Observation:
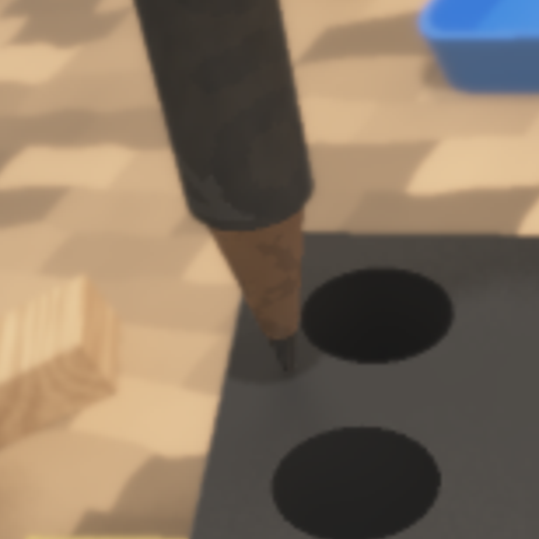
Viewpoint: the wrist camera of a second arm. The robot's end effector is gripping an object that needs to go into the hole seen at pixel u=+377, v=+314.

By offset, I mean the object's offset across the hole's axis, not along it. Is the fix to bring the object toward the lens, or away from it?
Away from the lens, 5.4 mm.
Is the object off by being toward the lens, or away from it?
Toward the lens, 5.4 mm.
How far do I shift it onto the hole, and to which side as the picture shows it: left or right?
6.9 mm to the right
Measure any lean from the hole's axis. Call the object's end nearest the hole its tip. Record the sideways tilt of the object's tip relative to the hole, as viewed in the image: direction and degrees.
Right, 4°
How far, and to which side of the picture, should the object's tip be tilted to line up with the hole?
4° to the left
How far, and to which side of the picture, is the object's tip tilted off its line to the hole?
4° to the right
